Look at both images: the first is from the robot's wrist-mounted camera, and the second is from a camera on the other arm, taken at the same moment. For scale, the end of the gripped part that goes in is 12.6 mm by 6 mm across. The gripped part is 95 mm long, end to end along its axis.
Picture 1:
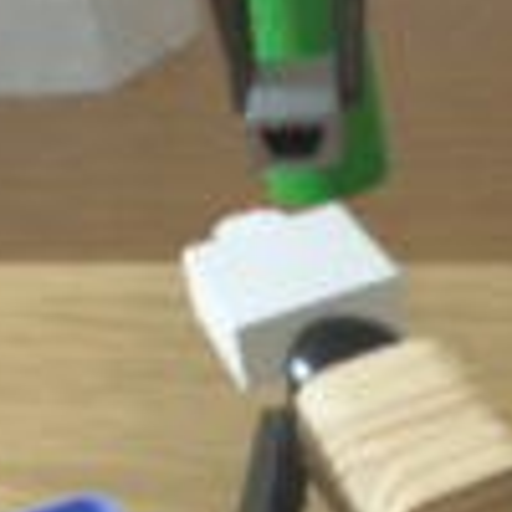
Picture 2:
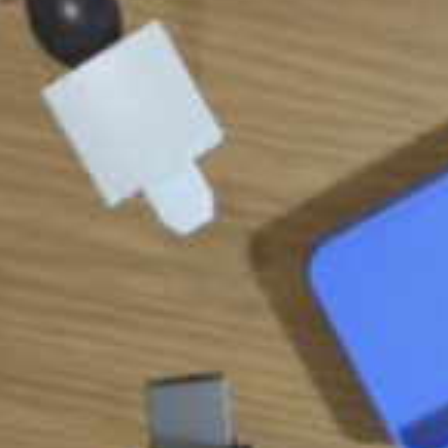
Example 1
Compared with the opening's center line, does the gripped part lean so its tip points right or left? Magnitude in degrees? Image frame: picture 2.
Right, 23.7 degrees
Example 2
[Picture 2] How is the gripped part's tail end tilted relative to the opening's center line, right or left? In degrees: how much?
Left, 23.7 degrees
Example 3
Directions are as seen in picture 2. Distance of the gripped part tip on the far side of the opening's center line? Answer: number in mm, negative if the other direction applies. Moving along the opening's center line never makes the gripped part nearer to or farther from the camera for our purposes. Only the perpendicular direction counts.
-1.7
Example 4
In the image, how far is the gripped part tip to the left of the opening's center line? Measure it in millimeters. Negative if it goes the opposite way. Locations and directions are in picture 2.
-6.9
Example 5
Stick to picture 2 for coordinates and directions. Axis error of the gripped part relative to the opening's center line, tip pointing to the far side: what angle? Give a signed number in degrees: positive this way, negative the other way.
0.3
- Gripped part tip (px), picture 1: [243, 224]
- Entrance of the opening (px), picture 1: [293, 142]
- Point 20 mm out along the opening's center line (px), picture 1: [287, 190]
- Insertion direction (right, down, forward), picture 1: [-0.01, -0.53, 0.85]
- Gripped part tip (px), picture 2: [196, 226]
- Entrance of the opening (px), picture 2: [184, 379]
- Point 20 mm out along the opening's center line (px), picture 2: [174, 294]
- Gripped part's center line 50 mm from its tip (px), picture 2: [79, 23]
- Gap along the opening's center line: 34.5 mm
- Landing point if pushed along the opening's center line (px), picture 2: [214, 377]
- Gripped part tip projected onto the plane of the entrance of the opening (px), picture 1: [258, 138]
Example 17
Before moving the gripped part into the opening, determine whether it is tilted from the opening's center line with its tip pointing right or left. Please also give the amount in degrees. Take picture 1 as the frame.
Left, 22.5 degrees
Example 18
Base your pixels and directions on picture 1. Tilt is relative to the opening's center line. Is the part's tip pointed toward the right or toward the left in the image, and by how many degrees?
Toward the left, 22.5°
